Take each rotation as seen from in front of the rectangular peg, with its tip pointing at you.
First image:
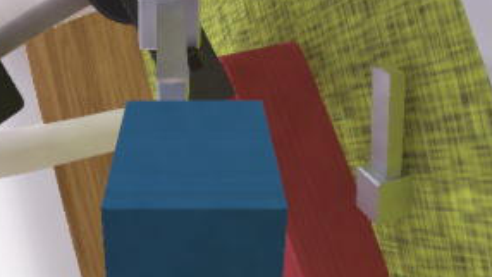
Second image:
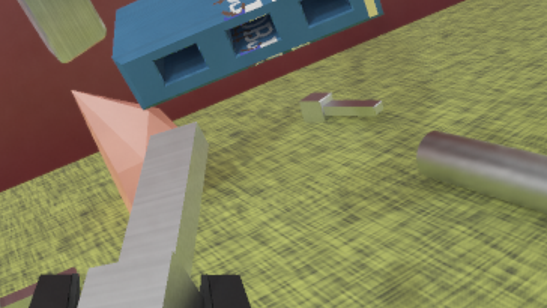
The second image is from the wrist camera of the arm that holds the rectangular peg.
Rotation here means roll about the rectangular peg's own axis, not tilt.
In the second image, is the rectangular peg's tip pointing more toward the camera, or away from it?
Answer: away
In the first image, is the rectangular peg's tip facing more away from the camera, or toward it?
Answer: toward
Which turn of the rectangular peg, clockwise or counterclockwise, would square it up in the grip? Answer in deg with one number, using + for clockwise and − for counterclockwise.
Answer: -27
